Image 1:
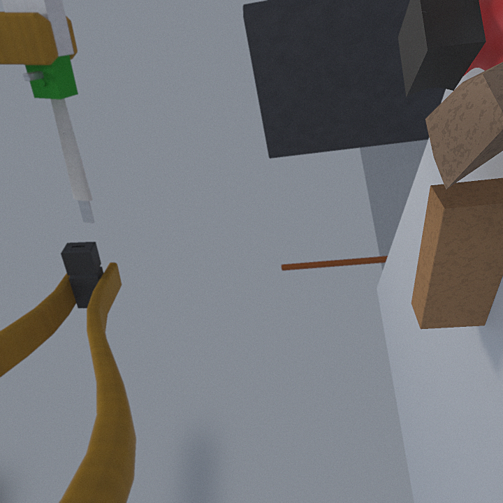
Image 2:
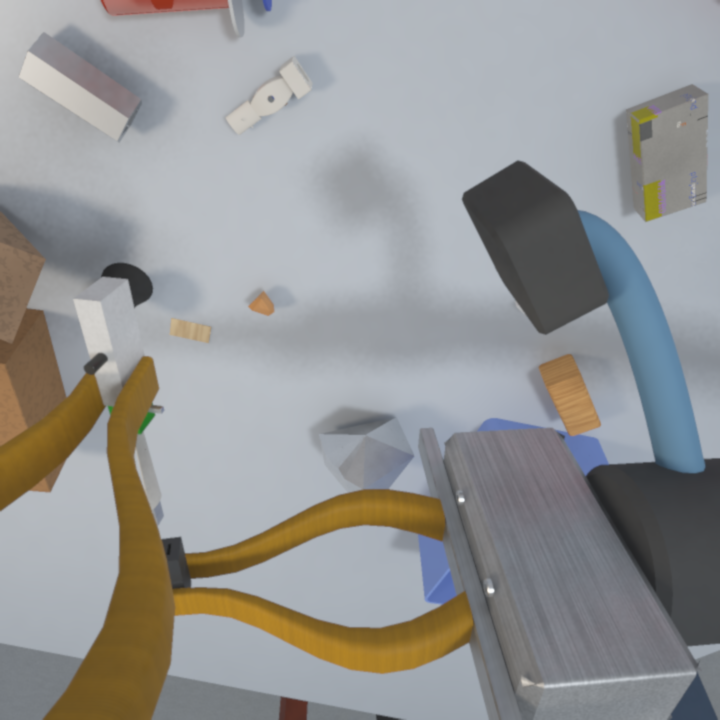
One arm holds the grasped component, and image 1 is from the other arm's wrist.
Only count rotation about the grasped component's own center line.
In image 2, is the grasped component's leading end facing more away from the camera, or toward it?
away
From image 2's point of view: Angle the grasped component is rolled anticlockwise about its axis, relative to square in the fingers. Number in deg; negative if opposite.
-9.5
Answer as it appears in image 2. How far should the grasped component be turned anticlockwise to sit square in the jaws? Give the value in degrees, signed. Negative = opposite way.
+9.5
